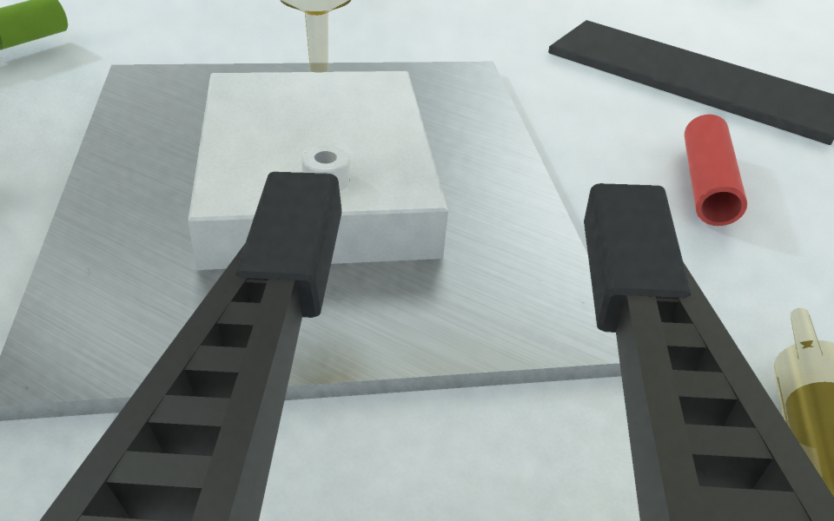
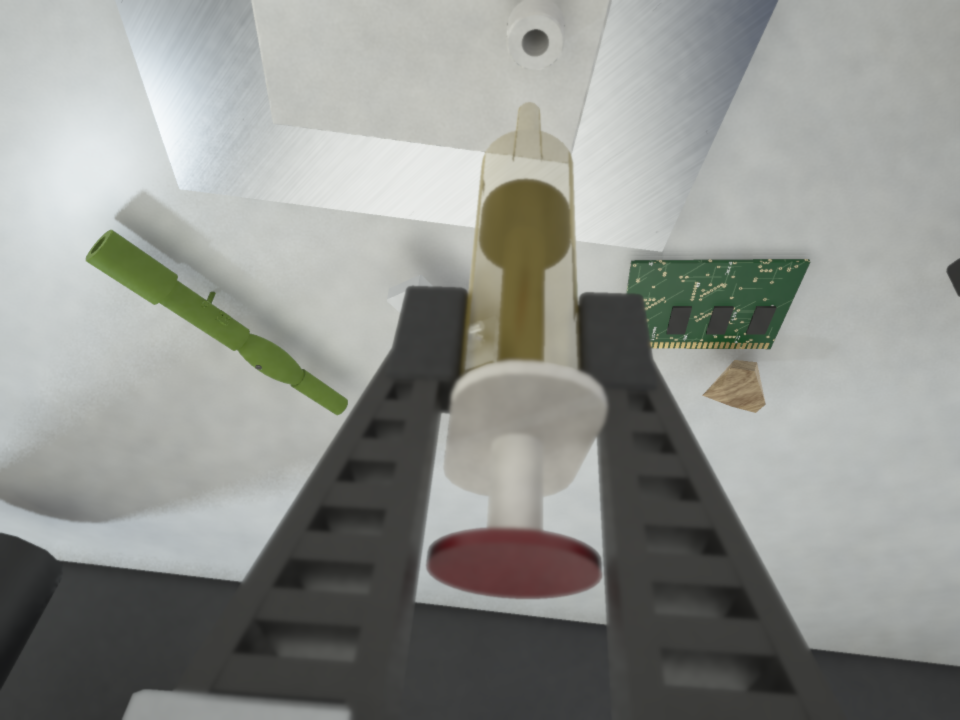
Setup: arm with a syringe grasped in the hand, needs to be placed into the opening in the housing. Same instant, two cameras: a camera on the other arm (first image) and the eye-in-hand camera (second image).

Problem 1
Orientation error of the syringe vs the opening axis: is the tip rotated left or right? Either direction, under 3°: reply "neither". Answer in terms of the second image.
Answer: neither

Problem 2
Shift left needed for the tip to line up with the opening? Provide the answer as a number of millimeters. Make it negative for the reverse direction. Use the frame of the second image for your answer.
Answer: -0.6

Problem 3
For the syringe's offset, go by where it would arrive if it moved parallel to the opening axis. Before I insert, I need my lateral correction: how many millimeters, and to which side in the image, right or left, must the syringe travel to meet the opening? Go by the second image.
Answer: 0.6 mm, right

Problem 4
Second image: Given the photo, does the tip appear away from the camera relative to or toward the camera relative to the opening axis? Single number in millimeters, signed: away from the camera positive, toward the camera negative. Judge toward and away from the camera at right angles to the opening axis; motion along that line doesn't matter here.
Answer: 0.9

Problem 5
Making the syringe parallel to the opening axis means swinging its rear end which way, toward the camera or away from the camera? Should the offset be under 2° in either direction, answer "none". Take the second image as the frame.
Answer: none
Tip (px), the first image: (318, 68)
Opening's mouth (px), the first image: (325, 157)
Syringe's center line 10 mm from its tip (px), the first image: (317, 25)
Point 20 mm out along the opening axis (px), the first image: (323, 81)
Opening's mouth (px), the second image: (535, 43)
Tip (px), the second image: (529, 112)
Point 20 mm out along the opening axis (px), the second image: (533, 98)
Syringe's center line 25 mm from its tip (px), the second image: (525, 204)
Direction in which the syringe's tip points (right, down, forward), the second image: [0.06, -0.81, 0.58]
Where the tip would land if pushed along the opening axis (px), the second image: (532, 47)
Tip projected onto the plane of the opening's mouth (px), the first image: (321, 156)

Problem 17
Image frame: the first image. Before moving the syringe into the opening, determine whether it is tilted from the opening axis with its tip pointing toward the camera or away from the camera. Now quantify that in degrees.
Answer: Away, 1°
